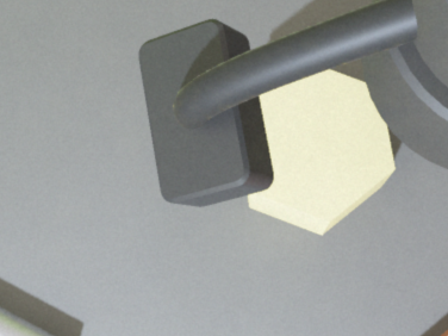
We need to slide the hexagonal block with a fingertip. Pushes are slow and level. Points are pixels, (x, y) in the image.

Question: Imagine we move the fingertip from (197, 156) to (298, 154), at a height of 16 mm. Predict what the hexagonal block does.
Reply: It slides along with almost no turn.
